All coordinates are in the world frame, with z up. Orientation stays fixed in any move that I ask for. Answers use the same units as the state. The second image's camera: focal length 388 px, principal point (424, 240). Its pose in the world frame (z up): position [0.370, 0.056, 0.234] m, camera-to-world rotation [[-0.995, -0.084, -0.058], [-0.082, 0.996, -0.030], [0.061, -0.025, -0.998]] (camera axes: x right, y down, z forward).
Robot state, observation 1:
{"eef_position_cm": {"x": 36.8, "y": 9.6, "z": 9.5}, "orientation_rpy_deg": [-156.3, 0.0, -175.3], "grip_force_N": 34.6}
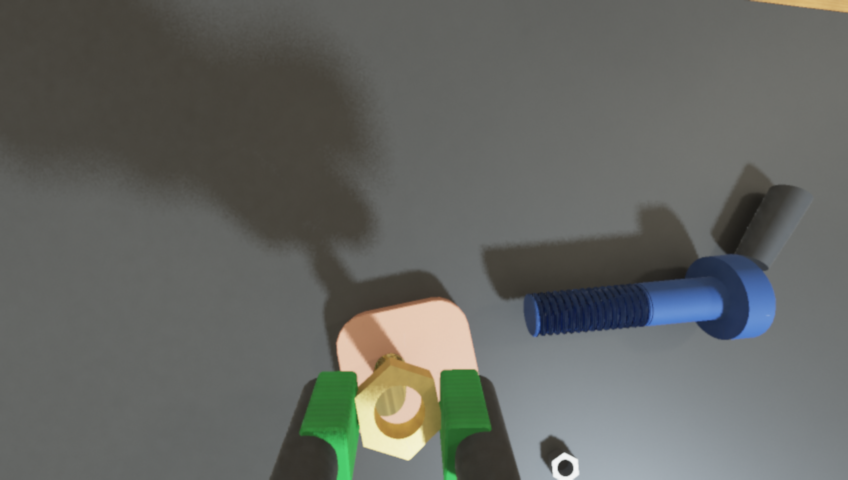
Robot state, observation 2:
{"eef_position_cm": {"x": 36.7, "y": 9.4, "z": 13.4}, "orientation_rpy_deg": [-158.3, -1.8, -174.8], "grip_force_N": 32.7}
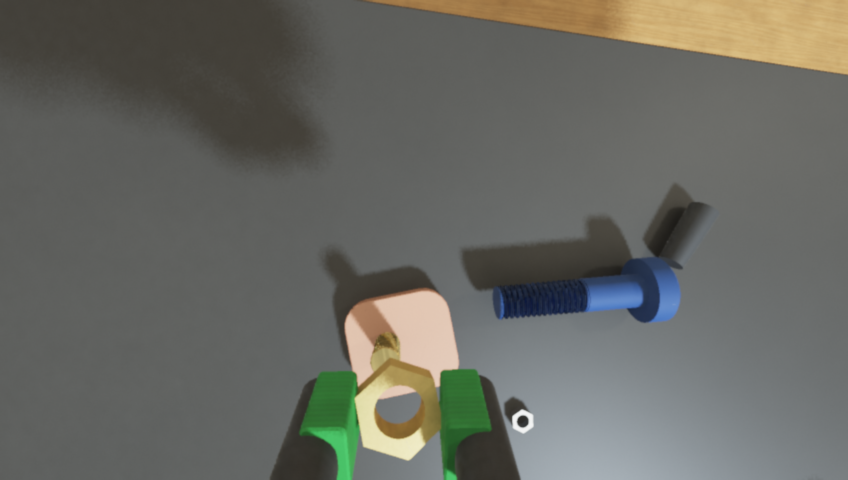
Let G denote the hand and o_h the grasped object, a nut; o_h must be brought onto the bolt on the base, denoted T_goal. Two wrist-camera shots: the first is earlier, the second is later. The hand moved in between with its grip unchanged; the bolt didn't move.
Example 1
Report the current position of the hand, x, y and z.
{"x": 36.7, "y": 9.4, "z": 13.4}
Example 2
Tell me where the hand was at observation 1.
{"x": 36.8, "y": 9.6, "z": 9.5}
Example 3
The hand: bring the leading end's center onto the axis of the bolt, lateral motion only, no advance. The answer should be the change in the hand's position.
{"x": 0.5, "y": 0.5, "z": 0.0}
